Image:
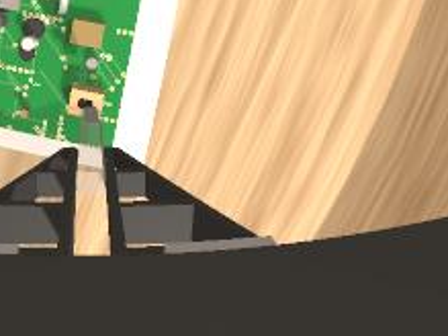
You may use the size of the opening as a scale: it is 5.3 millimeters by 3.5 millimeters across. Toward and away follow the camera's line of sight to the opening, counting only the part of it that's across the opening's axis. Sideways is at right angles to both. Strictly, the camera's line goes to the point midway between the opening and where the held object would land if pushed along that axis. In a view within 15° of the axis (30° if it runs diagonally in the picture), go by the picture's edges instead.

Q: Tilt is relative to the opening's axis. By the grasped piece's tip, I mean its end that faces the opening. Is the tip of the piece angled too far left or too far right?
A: Too far left
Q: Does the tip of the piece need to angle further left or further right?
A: Further right
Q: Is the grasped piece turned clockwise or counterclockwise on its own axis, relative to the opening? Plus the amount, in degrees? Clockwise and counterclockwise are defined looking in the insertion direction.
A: Unclear from this view: somewhere between 10 deg clockwise and 28 deg counterclockwise. I'd look again from closer, or from another side.
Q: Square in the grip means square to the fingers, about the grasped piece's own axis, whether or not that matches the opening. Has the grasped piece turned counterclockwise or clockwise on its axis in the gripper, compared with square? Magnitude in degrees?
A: Hard to tell from this view: somewhere between 32 deg clockwise and 6 deg counterclockwise. A closer look or another angle would help.
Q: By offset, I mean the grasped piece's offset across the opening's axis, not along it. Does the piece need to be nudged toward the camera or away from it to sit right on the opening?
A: Away from it
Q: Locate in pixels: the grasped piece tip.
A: (90, 110)
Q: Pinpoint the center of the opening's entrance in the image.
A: (85, 104)
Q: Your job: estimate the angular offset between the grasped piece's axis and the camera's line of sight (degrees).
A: 19
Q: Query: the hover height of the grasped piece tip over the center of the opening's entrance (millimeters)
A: 8
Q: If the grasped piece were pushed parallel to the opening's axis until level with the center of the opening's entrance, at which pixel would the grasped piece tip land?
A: (93, 103)
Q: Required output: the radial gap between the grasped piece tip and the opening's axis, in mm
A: 3
